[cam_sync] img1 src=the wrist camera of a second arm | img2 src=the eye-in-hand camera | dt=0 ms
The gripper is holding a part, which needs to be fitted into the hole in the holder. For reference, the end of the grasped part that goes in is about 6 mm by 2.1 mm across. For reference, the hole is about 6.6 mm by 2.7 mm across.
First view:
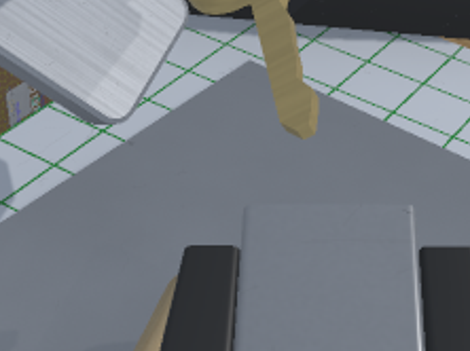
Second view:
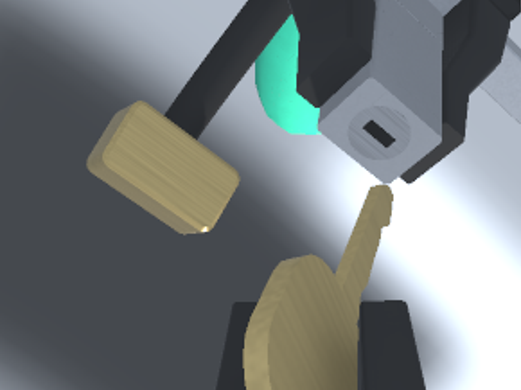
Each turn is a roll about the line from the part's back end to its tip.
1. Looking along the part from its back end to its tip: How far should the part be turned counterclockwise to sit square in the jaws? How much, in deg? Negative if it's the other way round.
-21.5
